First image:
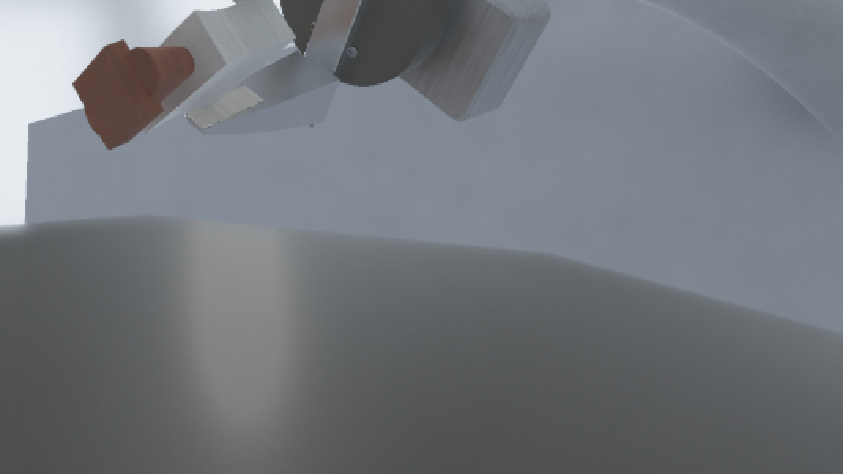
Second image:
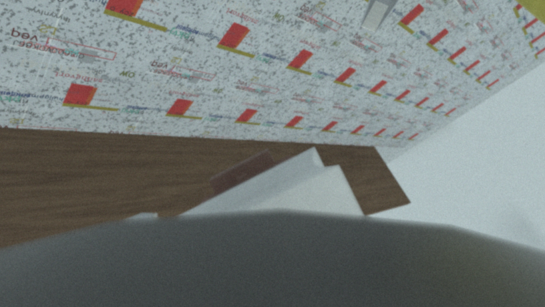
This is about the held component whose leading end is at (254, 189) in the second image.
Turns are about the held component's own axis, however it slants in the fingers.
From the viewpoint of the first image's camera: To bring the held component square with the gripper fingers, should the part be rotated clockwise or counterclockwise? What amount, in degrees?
counterclockwise, 28°

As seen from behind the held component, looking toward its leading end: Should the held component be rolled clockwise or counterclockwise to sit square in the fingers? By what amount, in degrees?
clockwise, 28°

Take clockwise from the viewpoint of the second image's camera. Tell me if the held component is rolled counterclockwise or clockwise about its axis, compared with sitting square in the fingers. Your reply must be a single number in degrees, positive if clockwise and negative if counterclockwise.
-28

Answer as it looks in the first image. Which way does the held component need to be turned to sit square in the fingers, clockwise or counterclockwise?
counterclockwise
